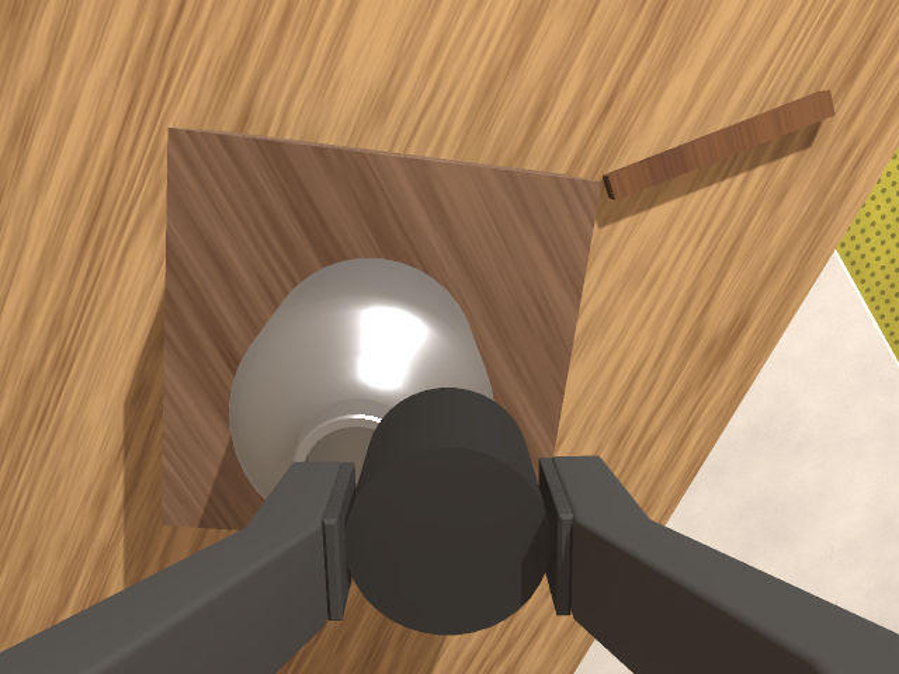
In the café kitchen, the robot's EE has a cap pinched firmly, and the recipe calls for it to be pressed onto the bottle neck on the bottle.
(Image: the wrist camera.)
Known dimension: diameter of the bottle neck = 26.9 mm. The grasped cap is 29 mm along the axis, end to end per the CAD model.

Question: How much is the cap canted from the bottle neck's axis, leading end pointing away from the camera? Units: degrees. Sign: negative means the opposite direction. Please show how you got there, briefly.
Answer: Leading end at (447,464)
20 mm back along its center line: (447,515)
If it were straight, that would be at (456,520)
The difference has a component of 5.3 px closer to the camera
At about 5.62 px/mm, that's 5.3 / 5.62 = 0.9 mm
Its rear end leans asin(0.9 / 20) = 3° that way, so its leading end points farther from the camera
So: 3
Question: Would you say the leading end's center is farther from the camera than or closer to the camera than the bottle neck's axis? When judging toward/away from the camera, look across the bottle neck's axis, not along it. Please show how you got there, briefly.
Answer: Leading end at (447,464), bottle neck at (356,475)
Gap along the axis ≈ 14.1 mm
Pushed straight on, it lands at (443,433)
Its miss has a component of 40.9 px closer to the camera
Scale that way ≈ 4.43 px/mm
Offset = 40.9 / 4.43 = 9.2 mm
So: closer
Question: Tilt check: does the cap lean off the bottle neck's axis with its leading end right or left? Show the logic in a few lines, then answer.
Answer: Leading end at (447,464)
20 mm back along its center line: (447,515)
If it were straight, that would be at (456,520)
The difference has a component of 8.2 px left
At about 6.28 px/mm, that's 8.2 / 6.28 = 1.3 mm
Its rear end leans asin(1.3 / 20) = 4° that way, so its leading end points right
So: right
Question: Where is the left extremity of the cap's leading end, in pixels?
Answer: (366,463)
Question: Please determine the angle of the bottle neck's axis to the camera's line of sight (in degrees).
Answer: 27°
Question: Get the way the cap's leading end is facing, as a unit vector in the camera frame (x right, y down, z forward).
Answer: [0.00, -0.22, 0.97]
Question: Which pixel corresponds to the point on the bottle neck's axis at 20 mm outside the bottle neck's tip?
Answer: (349,526)
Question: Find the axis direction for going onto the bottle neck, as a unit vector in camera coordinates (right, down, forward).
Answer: [-0.07, -0.27, 0.96]
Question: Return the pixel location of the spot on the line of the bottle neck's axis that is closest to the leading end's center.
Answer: (351,510)
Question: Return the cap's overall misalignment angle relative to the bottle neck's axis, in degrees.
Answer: 5°
